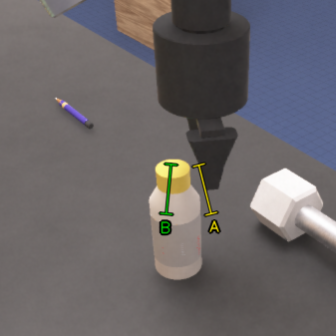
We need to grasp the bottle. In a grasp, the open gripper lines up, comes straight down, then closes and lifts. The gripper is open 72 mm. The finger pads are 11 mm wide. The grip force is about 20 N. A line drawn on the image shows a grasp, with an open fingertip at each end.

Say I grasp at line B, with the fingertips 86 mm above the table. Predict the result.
It's held firmly, and lifts cleanly.
